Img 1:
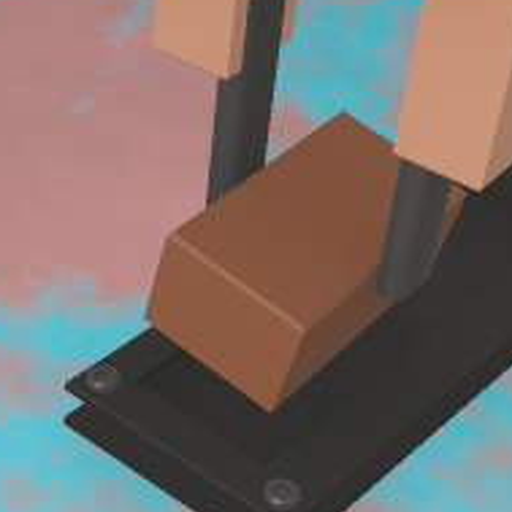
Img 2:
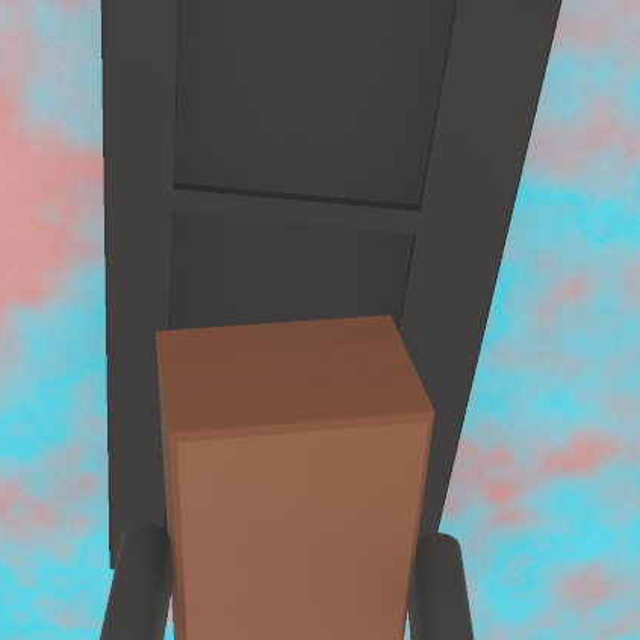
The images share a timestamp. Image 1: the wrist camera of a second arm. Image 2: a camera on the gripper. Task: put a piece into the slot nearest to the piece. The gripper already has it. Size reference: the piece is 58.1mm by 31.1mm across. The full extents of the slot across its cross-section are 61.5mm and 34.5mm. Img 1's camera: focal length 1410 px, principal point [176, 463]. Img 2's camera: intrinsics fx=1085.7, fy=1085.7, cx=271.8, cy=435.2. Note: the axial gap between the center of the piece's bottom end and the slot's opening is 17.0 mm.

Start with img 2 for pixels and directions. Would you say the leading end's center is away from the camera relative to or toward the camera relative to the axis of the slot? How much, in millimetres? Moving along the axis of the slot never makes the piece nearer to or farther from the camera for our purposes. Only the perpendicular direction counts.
away, 3.8 mm

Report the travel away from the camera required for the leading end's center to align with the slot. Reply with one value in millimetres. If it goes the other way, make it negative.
-3.8

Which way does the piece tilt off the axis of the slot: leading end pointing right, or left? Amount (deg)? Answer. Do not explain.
left, 11.1°

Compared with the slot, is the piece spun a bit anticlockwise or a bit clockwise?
anticlockwise

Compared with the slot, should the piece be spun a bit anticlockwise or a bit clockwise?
clockwise

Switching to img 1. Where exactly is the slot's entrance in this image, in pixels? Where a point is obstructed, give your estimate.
[293, 352]

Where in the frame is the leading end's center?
[291, 296]

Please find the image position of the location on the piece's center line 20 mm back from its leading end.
[320, 223]

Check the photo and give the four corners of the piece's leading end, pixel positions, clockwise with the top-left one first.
[148, 321], [311, 197], [422, 273], [268, 411]

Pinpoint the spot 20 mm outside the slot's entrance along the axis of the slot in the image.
[305, 276]

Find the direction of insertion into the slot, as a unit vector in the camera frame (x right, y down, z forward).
[-0.07, 0.71, 0.70]

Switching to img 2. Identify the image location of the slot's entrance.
[276, 400]

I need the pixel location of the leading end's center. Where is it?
[270, 487]

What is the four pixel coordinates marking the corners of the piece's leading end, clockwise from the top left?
[161, 332], [382, 317], [355, 609], [178, 628]

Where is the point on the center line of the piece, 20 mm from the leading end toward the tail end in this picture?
[293, 584]

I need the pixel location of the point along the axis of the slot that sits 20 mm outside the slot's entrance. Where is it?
[271, 480]

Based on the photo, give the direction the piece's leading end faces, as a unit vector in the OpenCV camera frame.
[-0.15, -0.61, 0.78]

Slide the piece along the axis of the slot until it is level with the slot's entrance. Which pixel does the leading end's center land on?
[274, 419]

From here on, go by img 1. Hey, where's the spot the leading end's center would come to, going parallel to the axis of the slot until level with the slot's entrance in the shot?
[281, 360]
